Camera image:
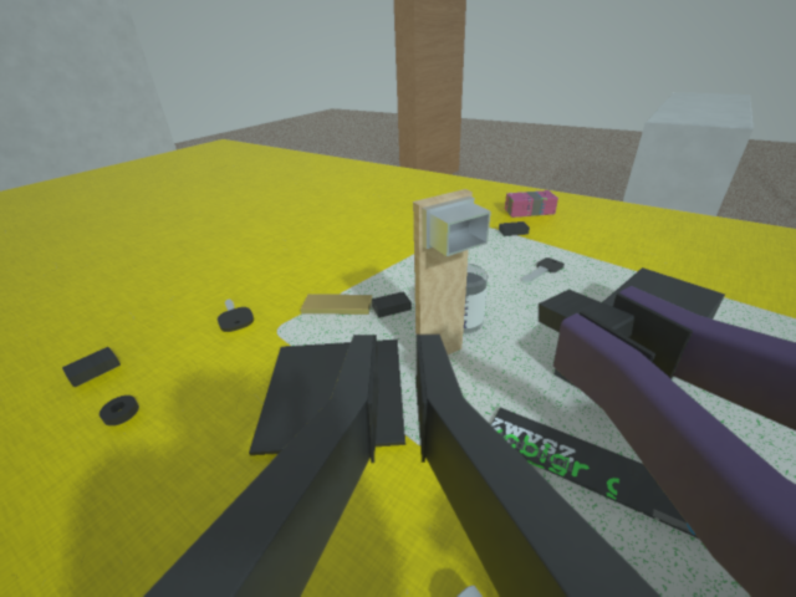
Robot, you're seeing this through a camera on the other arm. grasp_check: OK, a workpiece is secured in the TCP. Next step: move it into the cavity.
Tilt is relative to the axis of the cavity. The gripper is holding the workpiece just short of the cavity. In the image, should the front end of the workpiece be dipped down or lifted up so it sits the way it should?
up

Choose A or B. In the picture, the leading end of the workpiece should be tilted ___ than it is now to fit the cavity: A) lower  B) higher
B

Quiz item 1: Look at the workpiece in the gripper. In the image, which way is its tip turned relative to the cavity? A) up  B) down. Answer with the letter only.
B

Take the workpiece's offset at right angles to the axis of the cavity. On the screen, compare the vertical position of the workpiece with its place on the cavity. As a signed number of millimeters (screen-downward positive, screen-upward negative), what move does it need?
-8.3 mm

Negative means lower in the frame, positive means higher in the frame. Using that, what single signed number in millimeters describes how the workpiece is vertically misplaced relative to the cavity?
-8.3 mm

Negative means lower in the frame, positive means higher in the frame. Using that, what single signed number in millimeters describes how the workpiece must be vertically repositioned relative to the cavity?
+8.3 mm
